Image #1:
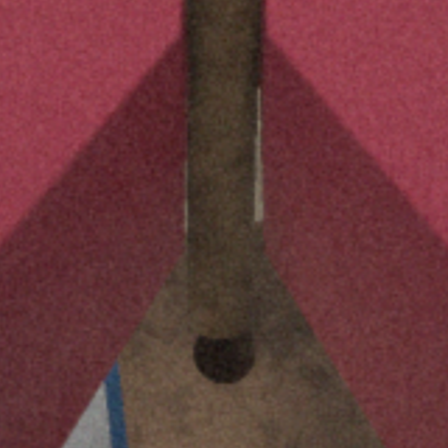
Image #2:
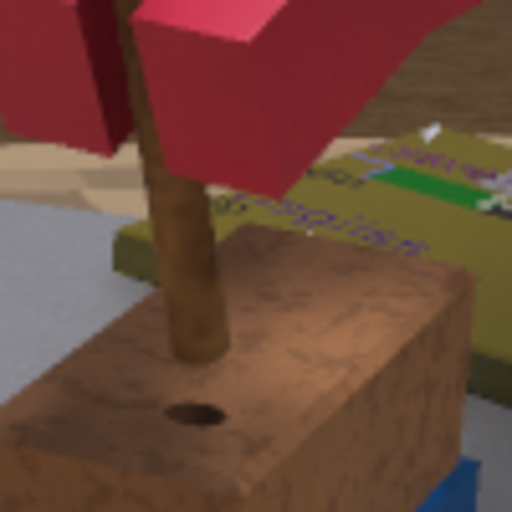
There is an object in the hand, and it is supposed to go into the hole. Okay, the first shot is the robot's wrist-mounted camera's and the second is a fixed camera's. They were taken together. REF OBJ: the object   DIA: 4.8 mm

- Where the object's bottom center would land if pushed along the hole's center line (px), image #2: (196, 417)
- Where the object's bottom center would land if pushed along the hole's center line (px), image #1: (219, 345)
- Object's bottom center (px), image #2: (201, 350)

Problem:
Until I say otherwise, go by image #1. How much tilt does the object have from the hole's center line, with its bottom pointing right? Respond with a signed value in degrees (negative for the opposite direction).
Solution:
-1
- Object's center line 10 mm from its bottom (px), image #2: (186, 250)
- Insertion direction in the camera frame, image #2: [-0.05, 0.96, 0.27]
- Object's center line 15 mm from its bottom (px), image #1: (222, 169)

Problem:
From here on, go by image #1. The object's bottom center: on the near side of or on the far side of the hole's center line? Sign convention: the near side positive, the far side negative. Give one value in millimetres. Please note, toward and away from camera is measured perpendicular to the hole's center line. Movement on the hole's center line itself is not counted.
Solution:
-0.5

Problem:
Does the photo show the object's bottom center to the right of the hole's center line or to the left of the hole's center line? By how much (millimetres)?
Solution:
Left, 0.4 mm

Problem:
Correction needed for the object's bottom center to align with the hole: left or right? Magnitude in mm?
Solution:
Right, 0.4 mm
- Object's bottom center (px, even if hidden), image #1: (219, 318)
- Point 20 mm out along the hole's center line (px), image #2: (214, 176)

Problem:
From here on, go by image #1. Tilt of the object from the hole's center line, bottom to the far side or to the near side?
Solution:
Near side

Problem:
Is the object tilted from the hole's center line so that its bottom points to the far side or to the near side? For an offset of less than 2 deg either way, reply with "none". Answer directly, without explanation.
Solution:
Near side
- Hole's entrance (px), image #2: (195, 414)
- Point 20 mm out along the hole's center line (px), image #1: (224, 245)
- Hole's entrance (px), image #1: (224, 352)
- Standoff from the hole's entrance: 5.7 mm

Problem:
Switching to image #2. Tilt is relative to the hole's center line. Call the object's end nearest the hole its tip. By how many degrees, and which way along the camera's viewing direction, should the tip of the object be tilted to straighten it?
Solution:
18° toward the camera

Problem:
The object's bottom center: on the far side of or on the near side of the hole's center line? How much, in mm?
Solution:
Near side, 0.6 mm

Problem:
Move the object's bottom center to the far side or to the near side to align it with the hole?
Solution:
Far side
